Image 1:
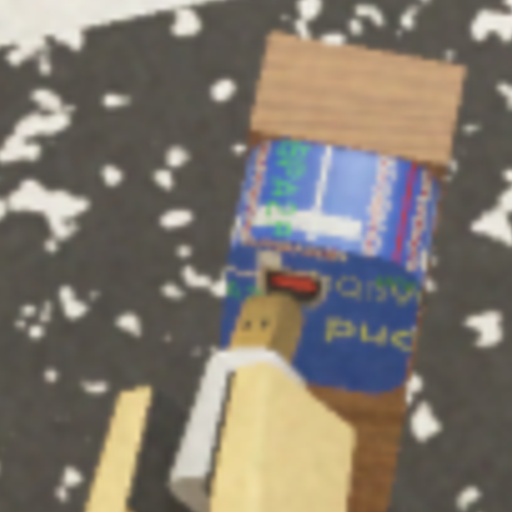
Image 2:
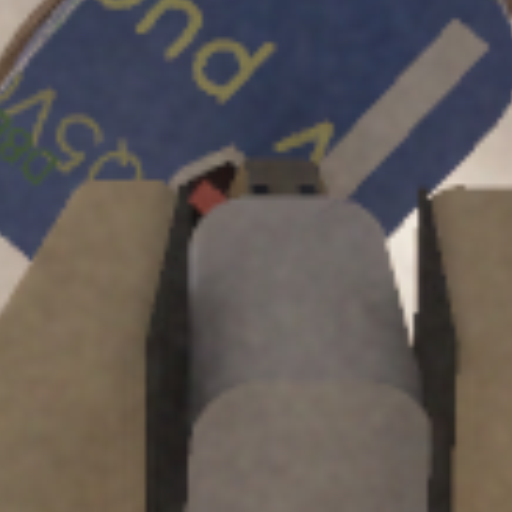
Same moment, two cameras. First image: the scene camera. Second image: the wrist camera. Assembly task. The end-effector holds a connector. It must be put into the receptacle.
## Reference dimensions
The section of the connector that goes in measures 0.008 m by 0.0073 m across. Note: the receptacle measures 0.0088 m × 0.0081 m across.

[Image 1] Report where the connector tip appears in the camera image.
x=278, y=307
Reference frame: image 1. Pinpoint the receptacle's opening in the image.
x=292, y=287
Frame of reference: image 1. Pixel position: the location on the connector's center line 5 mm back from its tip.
x=270, y=333
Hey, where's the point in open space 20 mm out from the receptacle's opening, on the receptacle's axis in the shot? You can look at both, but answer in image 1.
x=271, y=393
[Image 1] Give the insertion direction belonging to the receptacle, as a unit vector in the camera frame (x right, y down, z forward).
[0.18, -0.78, 0.60]
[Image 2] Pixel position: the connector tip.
x=277, y=201
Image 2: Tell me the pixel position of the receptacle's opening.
x=225, y=219
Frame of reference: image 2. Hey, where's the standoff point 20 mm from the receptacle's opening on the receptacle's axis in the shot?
x=200, y=348
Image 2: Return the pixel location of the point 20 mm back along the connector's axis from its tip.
x=293, y=337
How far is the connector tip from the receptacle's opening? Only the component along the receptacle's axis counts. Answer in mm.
1 mm
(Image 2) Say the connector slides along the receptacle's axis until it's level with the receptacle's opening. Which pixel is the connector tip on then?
x=278, y=194
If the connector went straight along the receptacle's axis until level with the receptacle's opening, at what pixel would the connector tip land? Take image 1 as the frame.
x=280, y=300
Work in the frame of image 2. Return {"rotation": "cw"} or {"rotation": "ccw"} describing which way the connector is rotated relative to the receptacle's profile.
{"rotation": "ccw"}
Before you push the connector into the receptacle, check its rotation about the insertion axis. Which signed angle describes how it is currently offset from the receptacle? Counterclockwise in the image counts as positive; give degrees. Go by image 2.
+38°
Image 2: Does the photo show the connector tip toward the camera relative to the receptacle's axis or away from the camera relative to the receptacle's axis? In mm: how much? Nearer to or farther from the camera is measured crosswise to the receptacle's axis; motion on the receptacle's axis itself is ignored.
3 mm toward
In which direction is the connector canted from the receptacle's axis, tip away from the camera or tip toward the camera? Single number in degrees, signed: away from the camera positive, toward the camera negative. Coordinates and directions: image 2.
-1
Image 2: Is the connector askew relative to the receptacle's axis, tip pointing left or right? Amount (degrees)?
6° left
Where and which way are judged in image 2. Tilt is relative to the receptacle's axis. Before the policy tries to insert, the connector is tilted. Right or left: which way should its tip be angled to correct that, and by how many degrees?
Right, 6 degrees
